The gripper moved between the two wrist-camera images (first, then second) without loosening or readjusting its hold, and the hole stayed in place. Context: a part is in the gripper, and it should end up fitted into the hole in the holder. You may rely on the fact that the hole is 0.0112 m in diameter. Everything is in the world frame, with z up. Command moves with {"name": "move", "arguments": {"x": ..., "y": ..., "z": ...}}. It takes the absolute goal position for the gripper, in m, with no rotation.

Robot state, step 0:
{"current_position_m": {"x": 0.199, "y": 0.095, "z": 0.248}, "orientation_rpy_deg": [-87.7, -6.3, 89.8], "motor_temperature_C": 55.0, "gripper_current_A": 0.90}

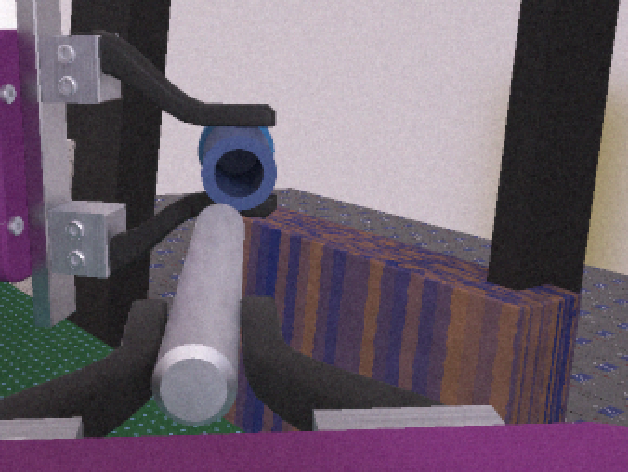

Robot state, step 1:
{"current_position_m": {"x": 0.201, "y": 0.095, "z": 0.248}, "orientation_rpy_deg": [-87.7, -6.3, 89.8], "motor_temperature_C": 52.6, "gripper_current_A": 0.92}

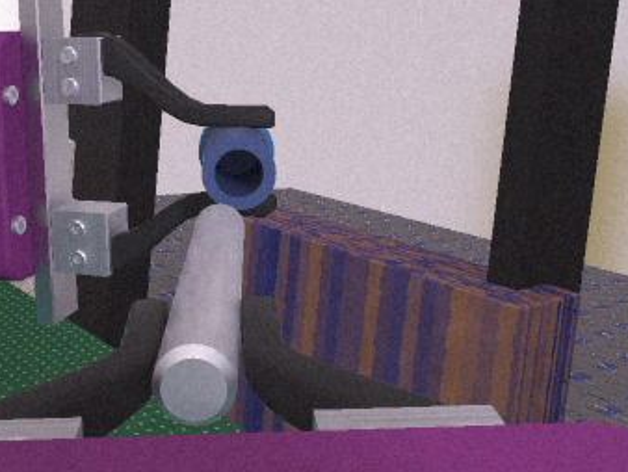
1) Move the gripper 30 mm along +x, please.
{"name": "move", "arguments": {"x": 0.231, "y": 0.095, "z": 0.248}}
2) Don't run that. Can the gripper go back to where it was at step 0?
{"name": "move", "arguments": {"x": 0.199, "y": 0.095, "z": 0.248}}
